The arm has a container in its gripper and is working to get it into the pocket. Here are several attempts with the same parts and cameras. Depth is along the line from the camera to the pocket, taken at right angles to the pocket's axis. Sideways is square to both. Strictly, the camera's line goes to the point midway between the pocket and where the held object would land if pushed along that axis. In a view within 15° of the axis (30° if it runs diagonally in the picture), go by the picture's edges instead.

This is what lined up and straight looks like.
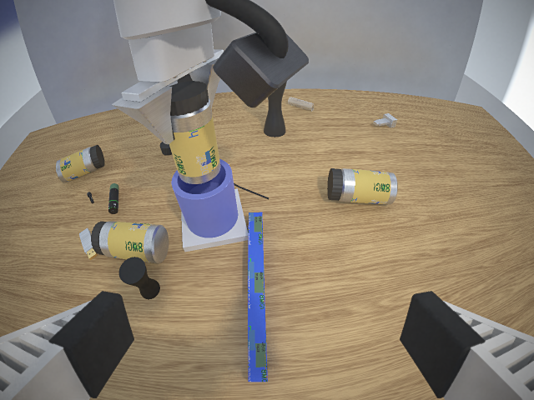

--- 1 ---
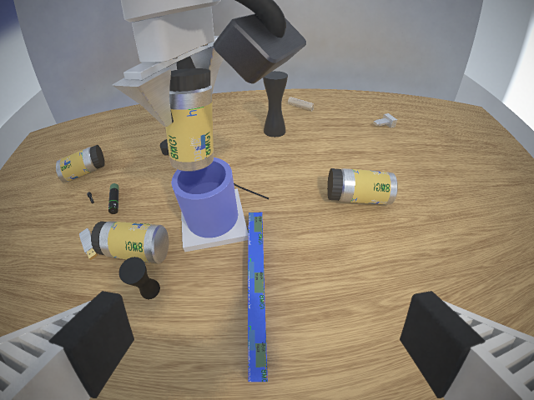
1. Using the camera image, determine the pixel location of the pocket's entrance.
[201, 176]
